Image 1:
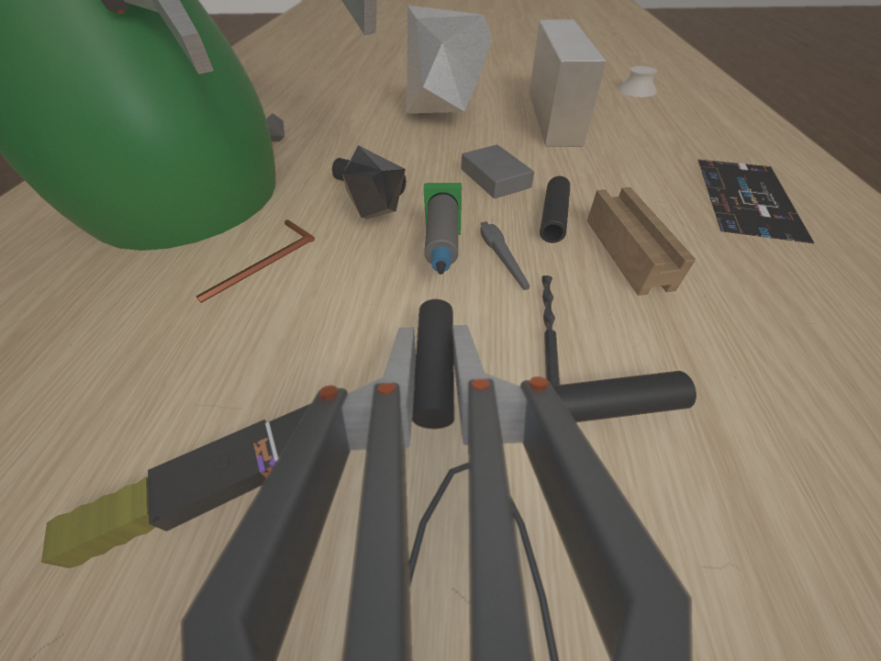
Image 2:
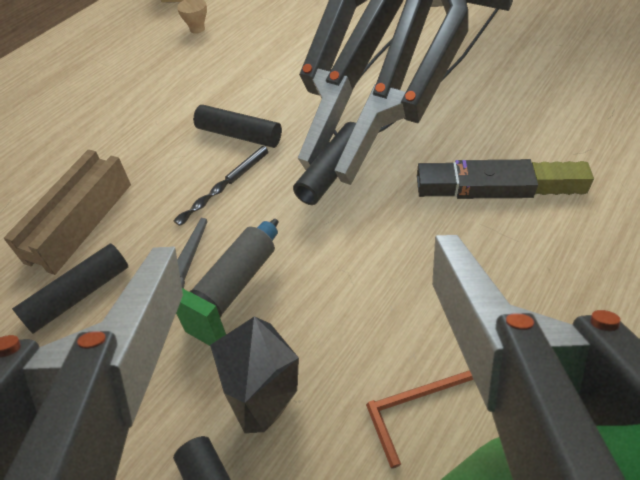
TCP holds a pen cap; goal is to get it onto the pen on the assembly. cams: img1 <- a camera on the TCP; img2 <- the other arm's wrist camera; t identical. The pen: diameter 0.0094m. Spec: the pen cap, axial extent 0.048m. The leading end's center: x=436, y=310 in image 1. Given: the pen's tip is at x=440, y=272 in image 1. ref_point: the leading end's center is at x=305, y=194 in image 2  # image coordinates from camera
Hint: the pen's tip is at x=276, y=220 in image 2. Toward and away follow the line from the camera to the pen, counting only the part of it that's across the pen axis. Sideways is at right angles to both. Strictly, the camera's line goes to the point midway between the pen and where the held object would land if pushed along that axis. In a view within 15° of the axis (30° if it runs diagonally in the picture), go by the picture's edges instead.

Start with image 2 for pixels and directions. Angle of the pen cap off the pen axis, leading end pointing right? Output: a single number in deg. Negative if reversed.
+1
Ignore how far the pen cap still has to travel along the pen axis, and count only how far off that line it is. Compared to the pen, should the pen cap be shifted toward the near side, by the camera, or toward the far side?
Toward the near side, 1 mm.
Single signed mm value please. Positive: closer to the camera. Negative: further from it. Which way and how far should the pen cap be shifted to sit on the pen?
1
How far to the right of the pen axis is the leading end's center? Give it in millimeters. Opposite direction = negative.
+2
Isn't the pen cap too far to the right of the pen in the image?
Yes
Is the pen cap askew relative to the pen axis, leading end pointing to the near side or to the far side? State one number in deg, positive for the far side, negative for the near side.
0
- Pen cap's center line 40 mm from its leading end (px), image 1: x=433, y=397
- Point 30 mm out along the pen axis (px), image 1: x=439, y=323
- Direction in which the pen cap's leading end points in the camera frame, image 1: [0.01, -0.76, 0.65]
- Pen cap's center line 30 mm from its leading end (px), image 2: x=337, y=155
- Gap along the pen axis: 21 mm
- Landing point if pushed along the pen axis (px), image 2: x=279, y=224
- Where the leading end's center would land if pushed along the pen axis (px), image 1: x=437, y=275
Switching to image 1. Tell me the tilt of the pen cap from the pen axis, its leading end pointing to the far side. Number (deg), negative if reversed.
0
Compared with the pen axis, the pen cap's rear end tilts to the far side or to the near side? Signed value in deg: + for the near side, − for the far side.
0
